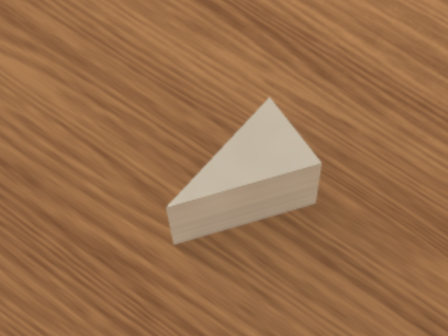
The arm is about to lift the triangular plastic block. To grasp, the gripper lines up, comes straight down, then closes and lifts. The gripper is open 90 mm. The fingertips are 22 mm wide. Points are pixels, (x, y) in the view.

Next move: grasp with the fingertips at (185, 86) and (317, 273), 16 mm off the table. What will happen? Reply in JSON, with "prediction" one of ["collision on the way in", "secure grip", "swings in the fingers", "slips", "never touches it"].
{"prediction": "secure grip"}
